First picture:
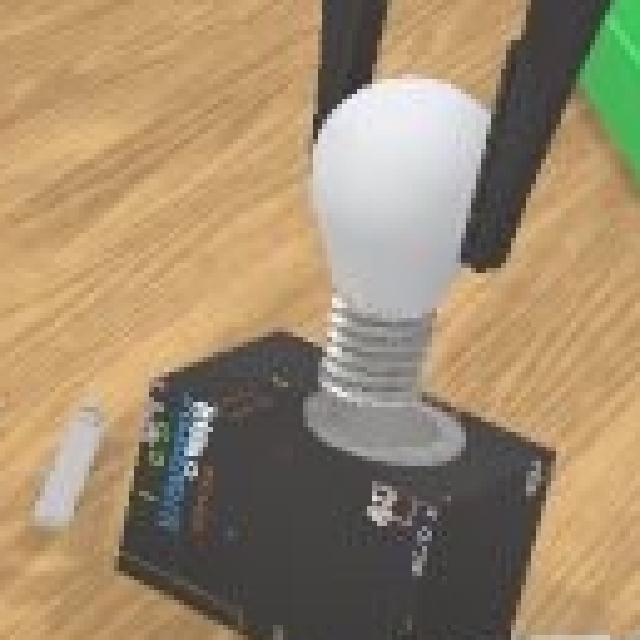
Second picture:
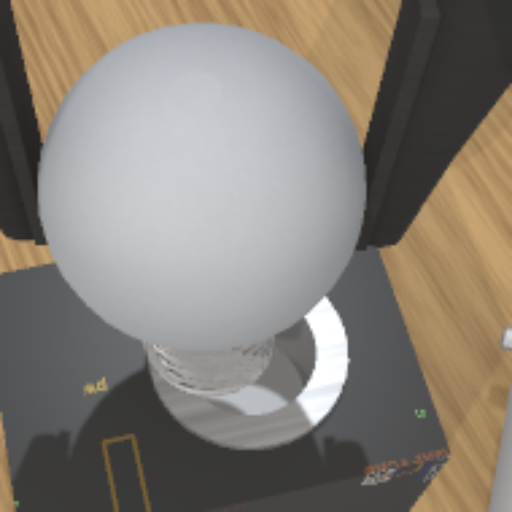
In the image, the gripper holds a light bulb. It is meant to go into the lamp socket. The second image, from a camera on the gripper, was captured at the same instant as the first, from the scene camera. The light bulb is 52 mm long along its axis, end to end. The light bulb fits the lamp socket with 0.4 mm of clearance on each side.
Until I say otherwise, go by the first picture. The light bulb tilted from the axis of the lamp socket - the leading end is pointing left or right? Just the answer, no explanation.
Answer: Right
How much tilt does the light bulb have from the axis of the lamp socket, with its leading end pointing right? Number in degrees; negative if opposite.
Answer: 2
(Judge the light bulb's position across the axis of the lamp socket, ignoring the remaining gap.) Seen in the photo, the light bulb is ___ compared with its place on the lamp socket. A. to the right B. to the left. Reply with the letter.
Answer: B
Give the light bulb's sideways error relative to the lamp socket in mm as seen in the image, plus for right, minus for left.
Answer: -3.6 mm
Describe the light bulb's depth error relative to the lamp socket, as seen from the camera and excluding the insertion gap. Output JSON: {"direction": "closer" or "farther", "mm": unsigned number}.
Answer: {"direction": "farther", "mm": 3.5}
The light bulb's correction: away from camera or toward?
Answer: Toward the camera.
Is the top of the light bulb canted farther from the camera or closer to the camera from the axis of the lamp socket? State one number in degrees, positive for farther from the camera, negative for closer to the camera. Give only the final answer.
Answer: 1
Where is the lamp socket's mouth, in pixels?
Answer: (384, 421)
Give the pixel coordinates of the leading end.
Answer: (368, 389)
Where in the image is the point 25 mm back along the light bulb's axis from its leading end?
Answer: (396, 244)
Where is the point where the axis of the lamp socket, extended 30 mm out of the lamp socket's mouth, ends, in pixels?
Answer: (423, 250)
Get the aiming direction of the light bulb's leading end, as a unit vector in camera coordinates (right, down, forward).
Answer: [-0.12, 0.93, 0.34]
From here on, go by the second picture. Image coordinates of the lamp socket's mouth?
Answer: (248, 349)
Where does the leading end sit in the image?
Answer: (209, 336)
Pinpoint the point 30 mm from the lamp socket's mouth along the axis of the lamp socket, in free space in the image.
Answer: (262, 240)
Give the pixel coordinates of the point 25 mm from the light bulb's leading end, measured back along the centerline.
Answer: (204, 244)
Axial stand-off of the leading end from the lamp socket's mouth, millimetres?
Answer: 3.4 mm
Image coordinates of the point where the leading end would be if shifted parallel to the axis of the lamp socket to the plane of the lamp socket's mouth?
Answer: (209, 347)
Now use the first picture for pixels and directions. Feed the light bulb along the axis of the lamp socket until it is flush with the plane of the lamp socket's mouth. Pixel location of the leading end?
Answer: (364, 408)
